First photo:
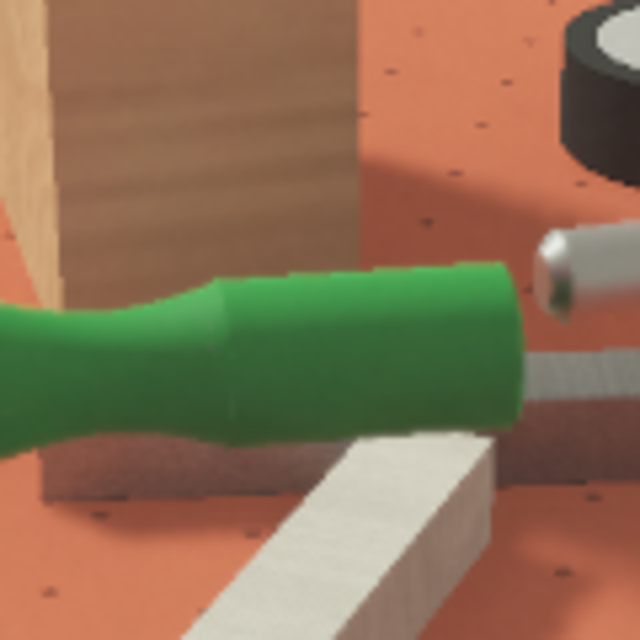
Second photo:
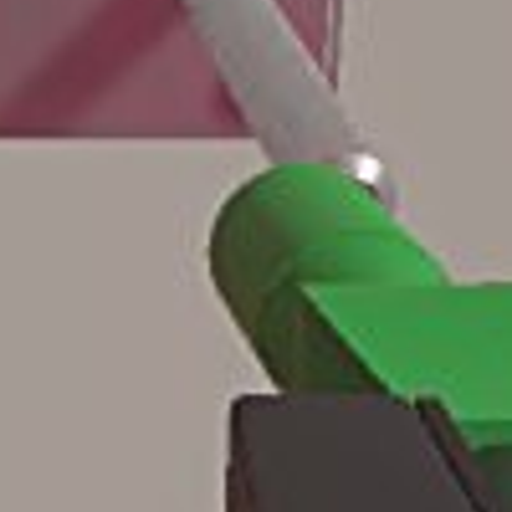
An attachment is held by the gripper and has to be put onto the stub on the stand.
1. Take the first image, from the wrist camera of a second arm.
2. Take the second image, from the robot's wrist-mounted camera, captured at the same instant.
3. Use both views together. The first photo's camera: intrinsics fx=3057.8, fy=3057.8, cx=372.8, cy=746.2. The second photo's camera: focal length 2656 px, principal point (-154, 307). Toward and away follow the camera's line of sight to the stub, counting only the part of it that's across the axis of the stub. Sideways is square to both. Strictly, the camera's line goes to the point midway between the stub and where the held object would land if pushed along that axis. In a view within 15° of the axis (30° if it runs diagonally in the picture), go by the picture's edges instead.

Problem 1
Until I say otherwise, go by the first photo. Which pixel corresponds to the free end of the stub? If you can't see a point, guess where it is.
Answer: (541, 279)

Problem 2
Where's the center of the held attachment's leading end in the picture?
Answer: (507, 345)

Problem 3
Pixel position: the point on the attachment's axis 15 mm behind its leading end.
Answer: (259, 362)

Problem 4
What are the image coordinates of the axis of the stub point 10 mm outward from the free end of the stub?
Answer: (380, 298)

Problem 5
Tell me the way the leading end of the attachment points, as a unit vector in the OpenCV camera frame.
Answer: [0.98, -0.09, 0.16]

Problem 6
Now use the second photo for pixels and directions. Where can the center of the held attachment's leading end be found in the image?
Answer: (297, 250)

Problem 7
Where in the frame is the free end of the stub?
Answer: (349, 207)

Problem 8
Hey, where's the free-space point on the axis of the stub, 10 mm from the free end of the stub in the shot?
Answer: (384, 265)

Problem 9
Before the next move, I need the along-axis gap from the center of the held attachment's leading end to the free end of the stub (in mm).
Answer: 2.6

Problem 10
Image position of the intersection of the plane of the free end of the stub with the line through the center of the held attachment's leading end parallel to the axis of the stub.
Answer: (289, 235)

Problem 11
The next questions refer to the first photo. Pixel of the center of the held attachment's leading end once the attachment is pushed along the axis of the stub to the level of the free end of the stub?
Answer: (548, 340)

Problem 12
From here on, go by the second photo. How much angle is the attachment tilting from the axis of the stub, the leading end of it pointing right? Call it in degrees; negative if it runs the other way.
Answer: -3

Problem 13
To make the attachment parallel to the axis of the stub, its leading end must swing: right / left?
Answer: Right

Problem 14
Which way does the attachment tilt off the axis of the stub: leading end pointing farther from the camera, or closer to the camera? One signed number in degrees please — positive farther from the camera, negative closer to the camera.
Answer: 4

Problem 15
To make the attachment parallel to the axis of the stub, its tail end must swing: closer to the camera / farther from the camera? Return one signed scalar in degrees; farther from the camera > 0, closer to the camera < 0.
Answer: 4

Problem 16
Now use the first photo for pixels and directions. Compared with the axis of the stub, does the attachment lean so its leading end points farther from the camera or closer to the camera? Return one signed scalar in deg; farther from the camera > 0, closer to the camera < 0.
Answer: -5

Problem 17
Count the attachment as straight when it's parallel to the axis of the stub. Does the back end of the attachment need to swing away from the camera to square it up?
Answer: No
